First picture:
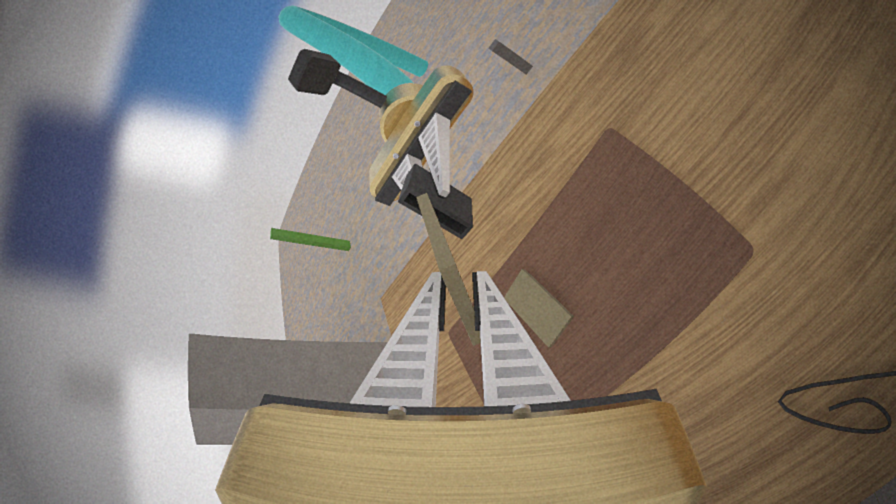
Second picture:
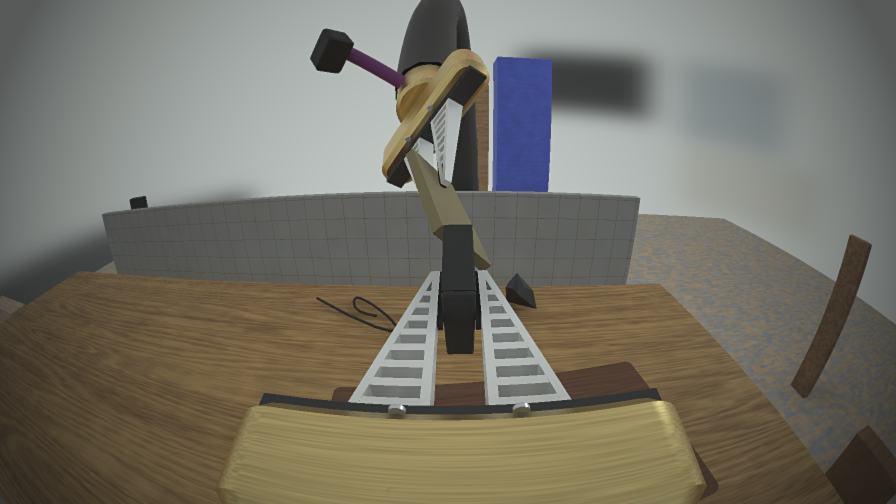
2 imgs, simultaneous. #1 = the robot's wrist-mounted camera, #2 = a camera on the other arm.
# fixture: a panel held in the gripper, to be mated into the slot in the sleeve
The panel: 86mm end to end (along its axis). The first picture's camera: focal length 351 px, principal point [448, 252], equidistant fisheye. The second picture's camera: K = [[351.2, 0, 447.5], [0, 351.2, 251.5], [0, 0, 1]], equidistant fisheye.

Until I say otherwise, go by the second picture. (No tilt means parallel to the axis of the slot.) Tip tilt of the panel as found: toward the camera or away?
As found, the tip is tilted 5° toward the camera.

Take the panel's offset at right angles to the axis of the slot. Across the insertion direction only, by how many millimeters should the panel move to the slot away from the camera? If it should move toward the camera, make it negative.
-1.3 mm

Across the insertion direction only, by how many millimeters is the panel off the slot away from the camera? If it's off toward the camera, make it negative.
+1.3 mm

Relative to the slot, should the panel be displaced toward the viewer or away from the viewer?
Toward the viewer

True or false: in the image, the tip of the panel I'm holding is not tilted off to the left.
True

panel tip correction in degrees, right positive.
-15

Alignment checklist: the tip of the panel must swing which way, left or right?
left

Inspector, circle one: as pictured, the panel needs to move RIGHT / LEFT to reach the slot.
Left

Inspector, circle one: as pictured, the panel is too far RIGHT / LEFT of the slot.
Right

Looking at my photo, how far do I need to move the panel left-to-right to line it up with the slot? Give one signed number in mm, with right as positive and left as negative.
-2.8 mm
